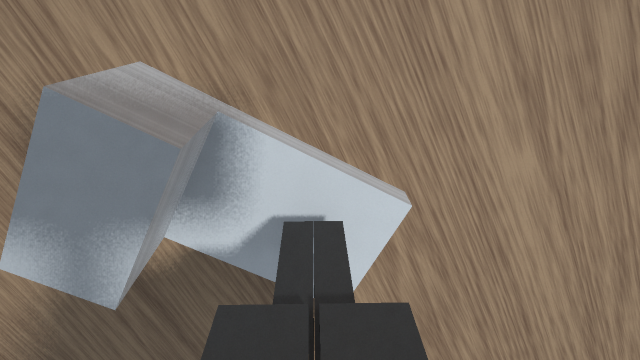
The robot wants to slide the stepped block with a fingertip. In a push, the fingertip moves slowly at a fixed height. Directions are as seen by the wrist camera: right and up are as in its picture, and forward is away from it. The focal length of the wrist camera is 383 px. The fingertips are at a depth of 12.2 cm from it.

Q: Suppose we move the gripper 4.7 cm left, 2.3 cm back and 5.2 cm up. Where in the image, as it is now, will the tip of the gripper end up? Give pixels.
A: (131, 69)

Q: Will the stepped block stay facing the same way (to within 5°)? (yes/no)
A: no
